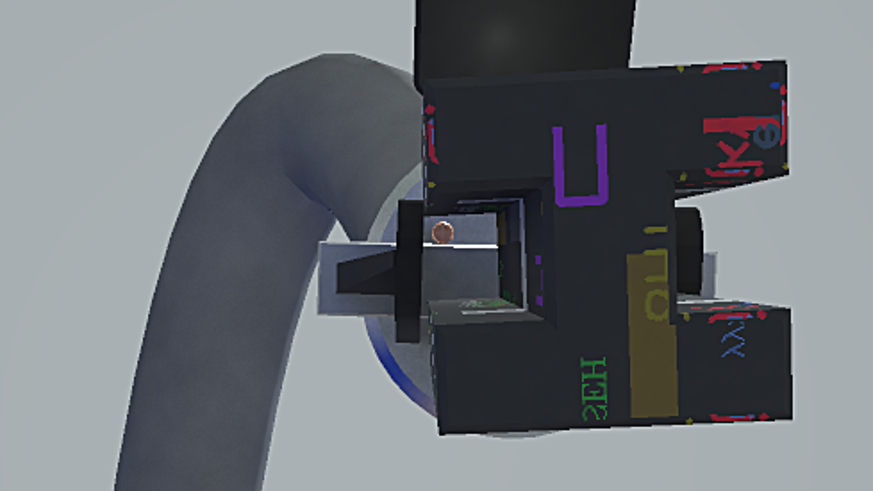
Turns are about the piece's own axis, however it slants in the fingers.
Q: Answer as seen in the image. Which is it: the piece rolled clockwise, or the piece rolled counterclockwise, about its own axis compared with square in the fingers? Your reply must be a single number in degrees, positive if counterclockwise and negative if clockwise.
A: 4

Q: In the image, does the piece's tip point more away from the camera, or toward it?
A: toward

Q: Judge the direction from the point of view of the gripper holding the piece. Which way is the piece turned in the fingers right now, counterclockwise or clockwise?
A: clockwise

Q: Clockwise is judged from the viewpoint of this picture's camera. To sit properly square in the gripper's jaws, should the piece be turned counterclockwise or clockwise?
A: clockwise
